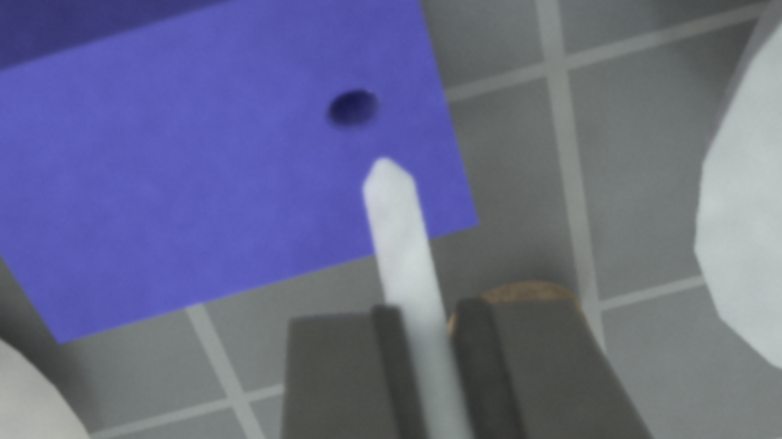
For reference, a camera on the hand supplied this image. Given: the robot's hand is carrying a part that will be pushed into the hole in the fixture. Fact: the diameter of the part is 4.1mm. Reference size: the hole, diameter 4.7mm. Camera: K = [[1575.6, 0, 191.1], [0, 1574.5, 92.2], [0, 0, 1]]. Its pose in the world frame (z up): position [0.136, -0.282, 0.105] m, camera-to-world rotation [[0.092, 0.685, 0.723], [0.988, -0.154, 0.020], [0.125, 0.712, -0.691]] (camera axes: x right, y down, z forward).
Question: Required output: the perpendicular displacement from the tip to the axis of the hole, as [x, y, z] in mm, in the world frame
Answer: [4.1, -0.4, 0.0]

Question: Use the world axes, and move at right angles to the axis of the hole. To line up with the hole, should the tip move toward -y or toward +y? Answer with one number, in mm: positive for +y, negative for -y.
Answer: -0.4

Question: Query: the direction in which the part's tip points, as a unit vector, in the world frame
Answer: [0.00, 0.05, -1.00]

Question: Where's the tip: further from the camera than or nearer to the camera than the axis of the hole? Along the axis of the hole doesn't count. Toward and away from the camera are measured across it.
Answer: Nearer

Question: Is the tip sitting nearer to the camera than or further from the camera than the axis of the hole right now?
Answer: Nearer

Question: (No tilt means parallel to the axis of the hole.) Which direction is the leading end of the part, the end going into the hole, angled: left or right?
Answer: right

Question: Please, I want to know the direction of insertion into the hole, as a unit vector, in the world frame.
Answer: [0.00, 0.00, -1.00]

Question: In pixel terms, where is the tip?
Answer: x=383, y=164

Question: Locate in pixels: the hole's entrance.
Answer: x=355, y=111

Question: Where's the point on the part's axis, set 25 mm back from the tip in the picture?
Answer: x=441, y=426

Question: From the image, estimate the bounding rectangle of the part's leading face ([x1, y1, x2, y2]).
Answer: [375, 158, 391, 169]

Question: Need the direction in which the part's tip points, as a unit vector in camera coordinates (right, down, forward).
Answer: [-0.08, -0.72, 0.69]

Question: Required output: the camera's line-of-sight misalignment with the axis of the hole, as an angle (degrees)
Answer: 48.2°

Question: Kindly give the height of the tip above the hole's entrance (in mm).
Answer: 10.0 mm

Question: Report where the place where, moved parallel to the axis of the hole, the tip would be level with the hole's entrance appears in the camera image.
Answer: x=359, y=78

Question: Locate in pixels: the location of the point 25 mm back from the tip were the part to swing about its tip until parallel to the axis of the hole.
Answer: x=456, y=424
